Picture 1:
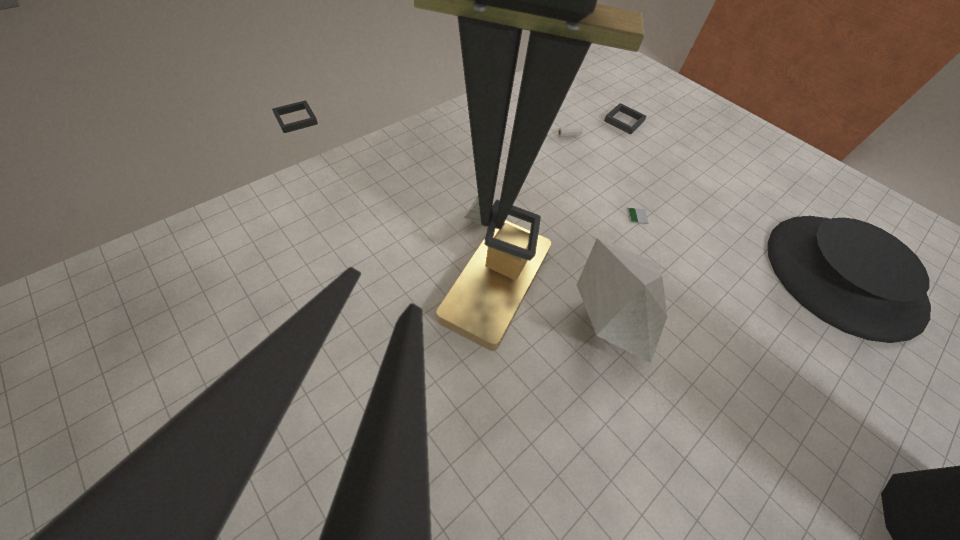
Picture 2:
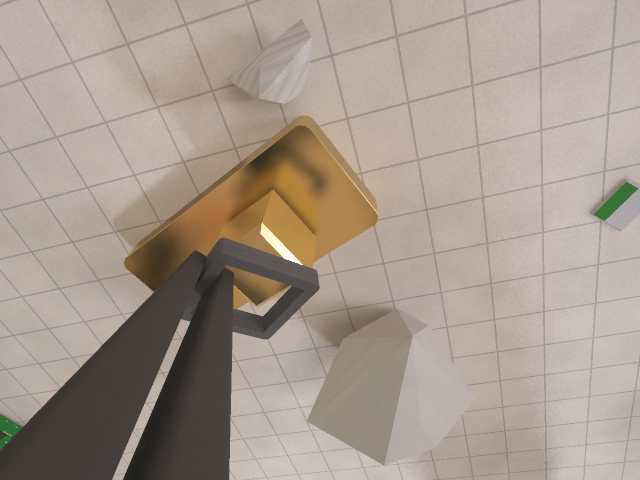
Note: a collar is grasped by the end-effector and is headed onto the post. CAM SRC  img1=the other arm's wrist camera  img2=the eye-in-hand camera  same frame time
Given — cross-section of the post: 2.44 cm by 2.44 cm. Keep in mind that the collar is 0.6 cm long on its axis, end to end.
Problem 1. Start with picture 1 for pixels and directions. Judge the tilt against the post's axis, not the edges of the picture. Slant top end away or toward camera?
away

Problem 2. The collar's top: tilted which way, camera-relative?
Toward the camera.

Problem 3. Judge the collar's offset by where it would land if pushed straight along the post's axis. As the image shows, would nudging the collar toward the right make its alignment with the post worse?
No

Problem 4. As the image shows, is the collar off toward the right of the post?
No

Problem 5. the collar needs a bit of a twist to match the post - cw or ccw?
cw

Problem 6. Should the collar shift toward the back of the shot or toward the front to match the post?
Toward the back

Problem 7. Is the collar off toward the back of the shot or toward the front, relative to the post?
Toward the front

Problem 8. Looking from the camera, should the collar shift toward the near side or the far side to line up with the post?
Far side

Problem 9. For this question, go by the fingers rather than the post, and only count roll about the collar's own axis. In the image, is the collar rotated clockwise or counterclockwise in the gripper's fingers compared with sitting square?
counterclockwise

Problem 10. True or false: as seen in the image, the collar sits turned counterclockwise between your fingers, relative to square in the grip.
True

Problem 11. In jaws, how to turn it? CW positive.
+3°

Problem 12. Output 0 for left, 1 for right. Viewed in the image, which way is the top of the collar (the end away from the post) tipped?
1

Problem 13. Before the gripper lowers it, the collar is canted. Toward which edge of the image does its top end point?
Right
